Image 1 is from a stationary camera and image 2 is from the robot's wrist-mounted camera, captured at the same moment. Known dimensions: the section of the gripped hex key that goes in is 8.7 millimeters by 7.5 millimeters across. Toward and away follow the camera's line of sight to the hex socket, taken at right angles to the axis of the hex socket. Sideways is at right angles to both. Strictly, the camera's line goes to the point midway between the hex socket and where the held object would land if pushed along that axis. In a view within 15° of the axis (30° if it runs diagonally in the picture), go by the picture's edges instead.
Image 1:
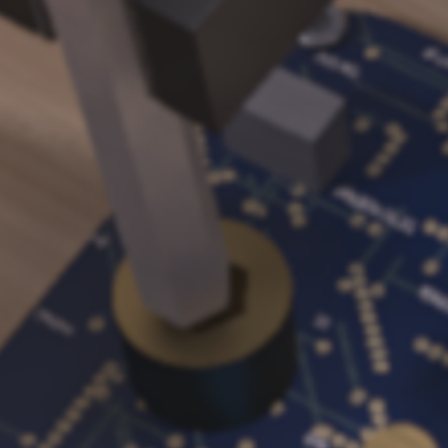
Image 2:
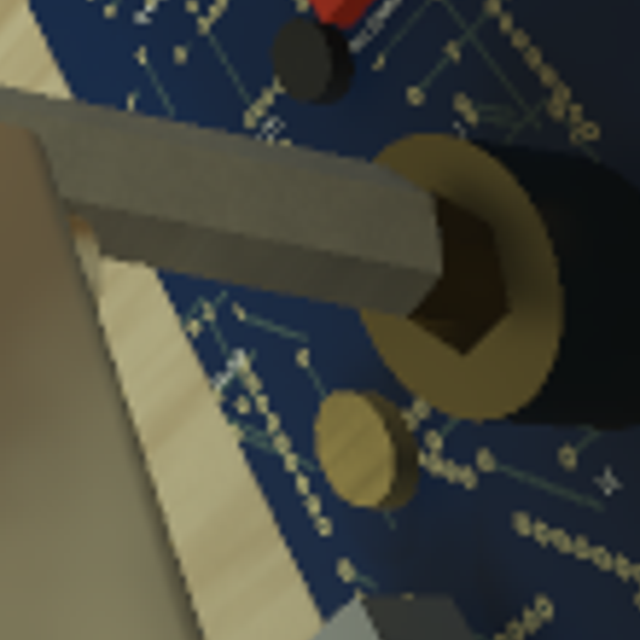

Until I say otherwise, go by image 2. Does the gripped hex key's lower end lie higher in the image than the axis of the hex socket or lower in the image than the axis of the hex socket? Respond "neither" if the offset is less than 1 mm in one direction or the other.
Higher
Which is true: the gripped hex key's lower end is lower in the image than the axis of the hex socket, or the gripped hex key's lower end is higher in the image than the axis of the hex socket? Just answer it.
Higher
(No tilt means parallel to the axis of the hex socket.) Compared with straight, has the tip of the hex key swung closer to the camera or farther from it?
closer
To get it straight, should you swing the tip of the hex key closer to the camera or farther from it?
farther
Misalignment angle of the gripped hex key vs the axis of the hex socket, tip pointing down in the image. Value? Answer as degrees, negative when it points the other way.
4.1
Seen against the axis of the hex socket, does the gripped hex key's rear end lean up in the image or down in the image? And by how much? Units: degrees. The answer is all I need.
4.1 degrees up
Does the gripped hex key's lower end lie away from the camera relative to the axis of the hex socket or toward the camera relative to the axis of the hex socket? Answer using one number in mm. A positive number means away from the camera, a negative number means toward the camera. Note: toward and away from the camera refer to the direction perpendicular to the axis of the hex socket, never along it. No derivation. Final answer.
0.7
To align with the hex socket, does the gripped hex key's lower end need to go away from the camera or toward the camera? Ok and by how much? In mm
0.7 mm toward
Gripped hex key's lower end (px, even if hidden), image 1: (186, 285)
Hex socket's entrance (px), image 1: (202, 291)
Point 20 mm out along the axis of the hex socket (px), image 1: (180, 159)
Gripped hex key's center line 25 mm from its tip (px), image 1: (152, 164)
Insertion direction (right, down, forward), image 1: [0.03, 0.52, 0.85]
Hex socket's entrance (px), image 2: (447, 271)
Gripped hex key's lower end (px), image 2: (404, 241)
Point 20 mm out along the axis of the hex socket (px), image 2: (195, 243)
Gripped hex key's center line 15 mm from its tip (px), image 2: (190, 198)
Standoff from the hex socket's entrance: 2.6 mm
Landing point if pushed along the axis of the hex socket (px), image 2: (435, 245)
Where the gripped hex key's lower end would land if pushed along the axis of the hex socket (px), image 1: (189, 301)
